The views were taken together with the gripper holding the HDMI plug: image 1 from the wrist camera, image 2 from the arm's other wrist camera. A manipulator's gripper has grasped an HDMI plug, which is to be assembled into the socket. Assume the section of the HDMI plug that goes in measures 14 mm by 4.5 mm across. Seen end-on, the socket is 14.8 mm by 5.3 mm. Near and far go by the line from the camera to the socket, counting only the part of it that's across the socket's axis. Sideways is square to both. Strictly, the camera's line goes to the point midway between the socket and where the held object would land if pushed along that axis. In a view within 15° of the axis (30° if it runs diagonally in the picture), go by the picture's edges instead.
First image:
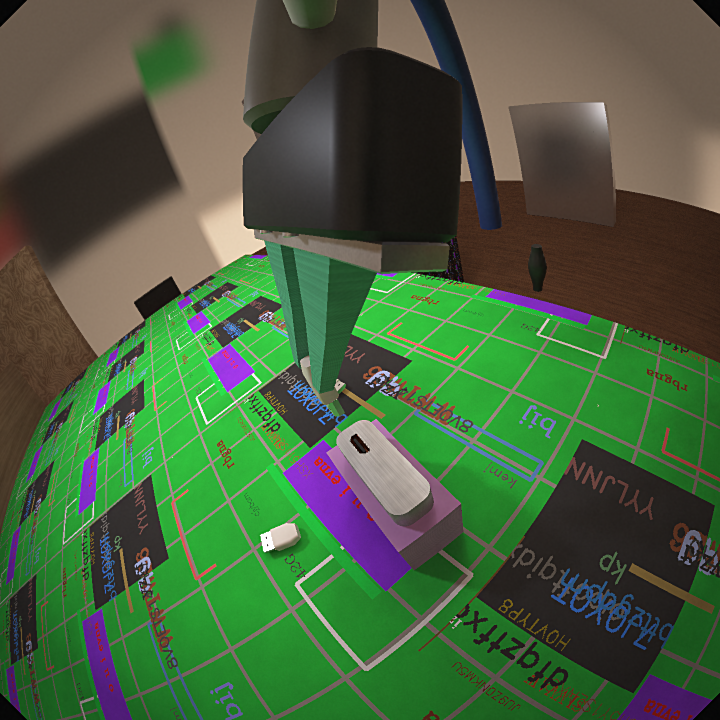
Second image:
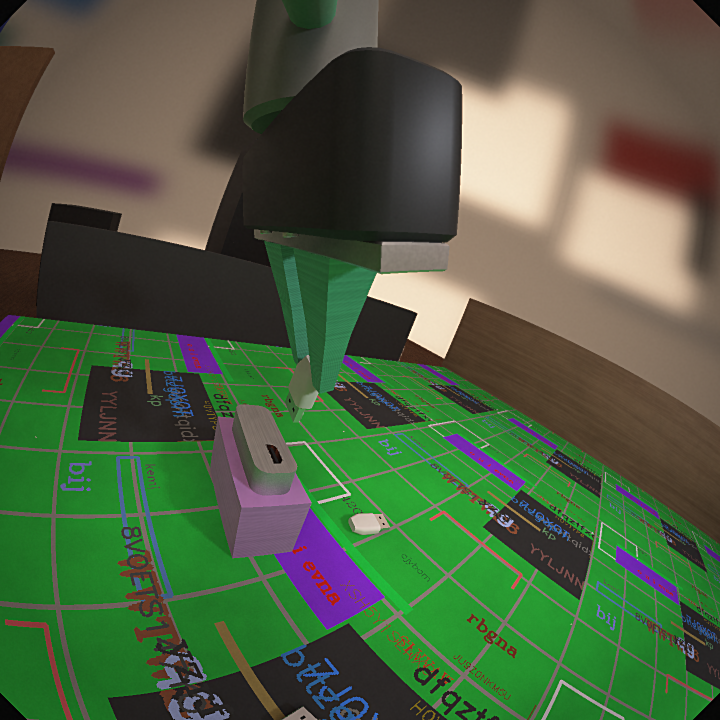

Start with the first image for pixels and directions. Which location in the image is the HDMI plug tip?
(335, 409)

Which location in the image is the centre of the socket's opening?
(358, 444)

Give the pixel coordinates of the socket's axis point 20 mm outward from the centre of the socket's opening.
(346, 420)

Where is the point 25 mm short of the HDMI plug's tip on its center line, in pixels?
(310, 366)

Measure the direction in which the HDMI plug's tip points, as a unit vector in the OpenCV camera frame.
[0.37, 0.80, 0.46]

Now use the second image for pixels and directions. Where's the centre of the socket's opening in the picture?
(274, 453)

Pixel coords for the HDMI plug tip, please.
(293, 412)

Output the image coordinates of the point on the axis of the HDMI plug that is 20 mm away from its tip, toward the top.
(308, 377)

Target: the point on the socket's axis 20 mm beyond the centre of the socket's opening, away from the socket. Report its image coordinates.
(284, 421)

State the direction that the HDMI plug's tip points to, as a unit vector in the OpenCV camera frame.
[-0.42, 0.83, 0.37]

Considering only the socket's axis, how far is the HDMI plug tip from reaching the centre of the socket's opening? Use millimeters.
27 mm

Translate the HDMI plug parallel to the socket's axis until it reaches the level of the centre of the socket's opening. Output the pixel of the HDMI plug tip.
(279, 457)

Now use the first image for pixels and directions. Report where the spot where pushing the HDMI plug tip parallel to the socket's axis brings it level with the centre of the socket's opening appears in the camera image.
(353, 442)

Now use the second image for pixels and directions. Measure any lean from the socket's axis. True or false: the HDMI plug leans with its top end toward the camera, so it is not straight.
True

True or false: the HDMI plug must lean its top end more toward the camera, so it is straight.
False

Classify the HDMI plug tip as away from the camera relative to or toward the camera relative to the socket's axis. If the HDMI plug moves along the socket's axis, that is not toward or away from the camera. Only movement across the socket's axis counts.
toward

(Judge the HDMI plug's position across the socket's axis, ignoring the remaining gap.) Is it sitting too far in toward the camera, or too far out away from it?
Too far in toward the camera

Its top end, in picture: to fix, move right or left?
left

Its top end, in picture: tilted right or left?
right

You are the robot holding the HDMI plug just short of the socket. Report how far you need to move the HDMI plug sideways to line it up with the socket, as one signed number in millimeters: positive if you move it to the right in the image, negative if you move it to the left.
-3 mm

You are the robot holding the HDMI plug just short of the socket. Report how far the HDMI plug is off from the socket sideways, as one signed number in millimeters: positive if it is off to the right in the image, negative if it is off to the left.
+3 mm
